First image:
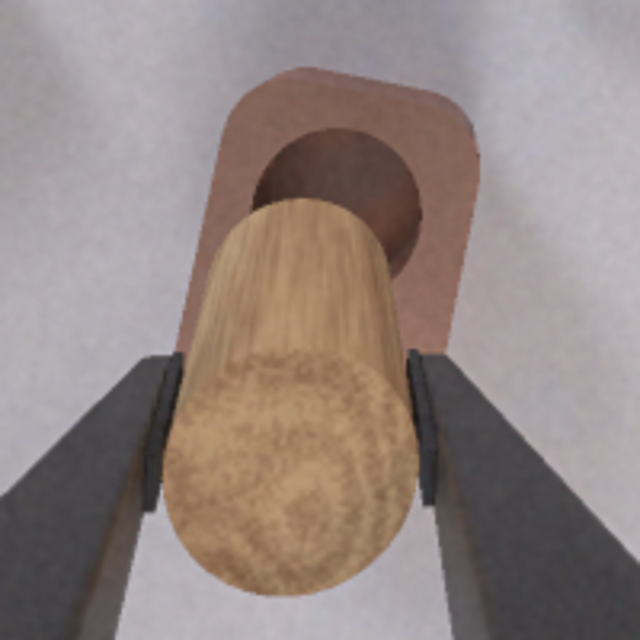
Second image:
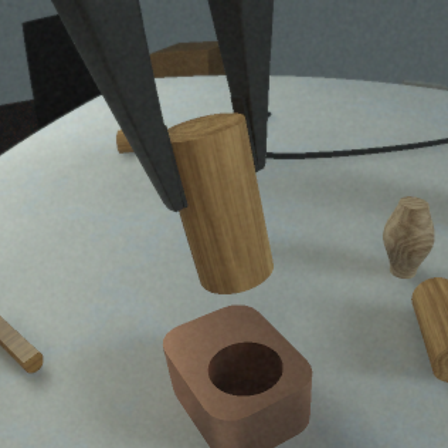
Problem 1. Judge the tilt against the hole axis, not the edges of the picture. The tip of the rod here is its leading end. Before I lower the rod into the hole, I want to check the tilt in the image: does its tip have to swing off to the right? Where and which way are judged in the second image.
No

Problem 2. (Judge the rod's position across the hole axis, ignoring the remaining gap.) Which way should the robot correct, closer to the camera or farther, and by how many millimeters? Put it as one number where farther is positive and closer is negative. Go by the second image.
-2.3 mm

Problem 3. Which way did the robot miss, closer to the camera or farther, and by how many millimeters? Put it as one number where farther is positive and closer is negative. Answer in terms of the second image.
+2.3 mm

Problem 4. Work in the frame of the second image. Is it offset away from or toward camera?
Away
